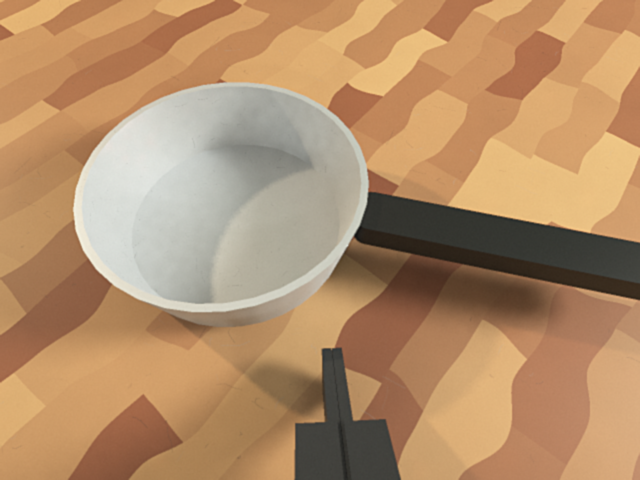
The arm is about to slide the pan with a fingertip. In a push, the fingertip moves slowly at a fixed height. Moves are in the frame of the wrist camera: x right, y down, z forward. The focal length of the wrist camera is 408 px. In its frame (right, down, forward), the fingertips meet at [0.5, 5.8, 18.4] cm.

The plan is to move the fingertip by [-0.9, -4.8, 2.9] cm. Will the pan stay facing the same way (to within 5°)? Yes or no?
No

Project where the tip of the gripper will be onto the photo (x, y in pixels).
[313, 258]

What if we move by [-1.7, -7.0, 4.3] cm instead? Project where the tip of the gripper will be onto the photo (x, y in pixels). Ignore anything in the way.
[298, 218]
